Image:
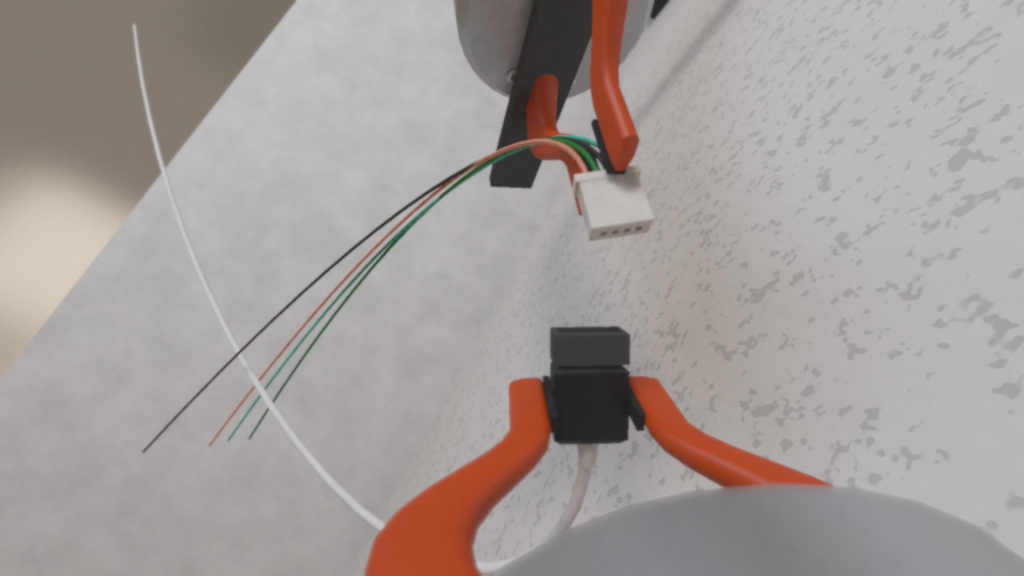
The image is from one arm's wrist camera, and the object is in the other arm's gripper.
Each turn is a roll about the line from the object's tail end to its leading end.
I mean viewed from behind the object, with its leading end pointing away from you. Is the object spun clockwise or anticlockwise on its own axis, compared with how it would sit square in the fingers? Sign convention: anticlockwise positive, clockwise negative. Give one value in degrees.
-16

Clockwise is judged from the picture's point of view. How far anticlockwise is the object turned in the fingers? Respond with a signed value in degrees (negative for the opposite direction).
+16

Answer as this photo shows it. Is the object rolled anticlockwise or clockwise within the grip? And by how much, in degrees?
Anticlockwise, 16 deg

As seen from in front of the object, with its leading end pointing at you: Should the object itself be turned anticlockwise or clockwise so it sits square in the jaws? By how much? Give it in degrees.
Clockwise, 16 deg
